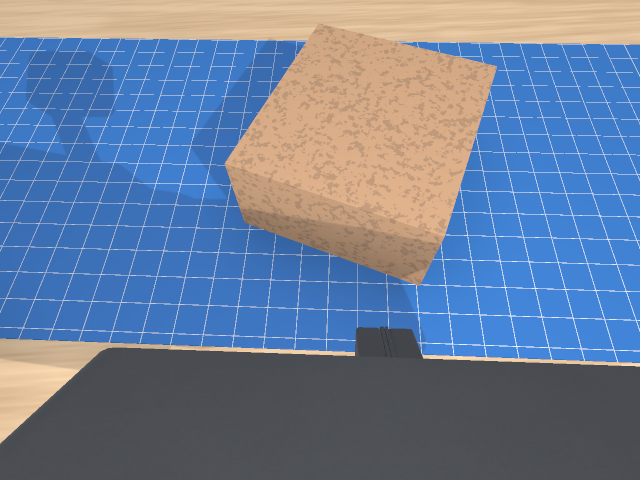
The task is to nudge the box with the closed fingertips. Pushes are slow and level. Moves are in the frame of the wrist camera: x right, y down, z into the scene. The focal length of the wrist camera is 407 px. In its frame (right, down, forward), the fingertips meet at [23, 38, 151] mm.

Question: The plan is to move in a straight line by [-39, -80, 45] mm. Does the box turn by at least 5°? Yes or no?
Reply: Yes

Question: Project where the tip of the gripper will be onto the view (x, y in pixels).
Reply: [288, 152]

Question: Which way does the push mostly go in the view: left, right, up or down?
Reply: up

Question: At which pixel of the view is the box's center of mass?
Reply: [366, 147]

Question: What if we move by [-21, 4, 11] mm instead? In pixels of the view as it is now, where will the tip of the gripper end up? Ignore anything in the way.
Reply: [325, 344]

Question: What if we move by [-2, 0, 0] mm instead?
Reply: [378, 341]

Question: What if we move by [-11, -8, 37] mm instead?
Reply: [346, 304]
